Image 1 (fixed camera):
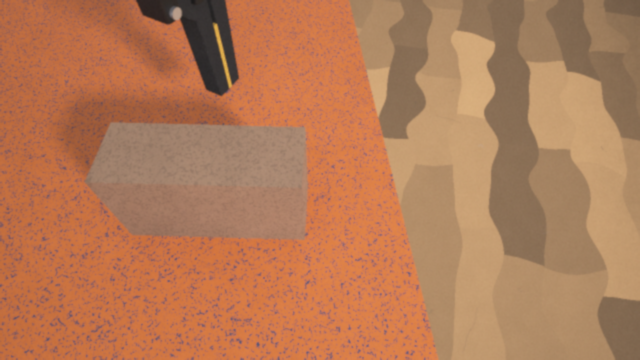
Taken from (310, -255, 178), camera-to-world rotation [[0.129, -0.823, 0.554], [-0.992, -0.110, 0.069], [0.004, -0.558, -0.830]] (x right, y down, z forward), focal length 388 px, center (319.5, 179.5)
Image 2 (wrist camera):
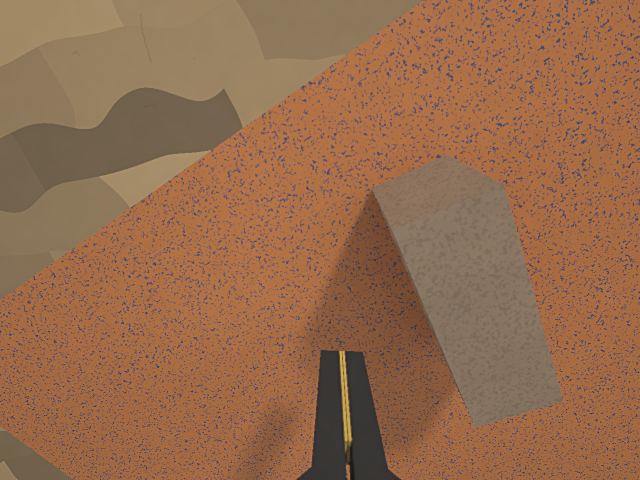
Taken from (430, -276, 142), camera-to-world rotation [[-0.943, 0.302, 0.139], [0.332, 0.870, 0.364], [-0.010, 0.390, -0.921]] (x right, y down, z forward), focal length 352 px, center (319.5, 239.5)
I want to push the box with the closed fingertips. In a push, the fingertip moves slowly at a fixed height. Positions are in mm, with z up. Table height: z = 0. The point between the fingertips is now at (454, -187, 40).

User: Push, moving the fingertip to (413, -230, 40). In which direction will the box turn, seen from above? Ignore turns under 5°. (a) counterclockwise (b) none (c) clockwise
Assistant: c

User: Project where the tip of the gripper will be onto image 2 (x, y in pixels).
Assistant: (424, 225)

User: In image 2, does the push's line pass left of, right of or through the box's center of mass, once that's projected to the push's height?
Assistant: Left of it
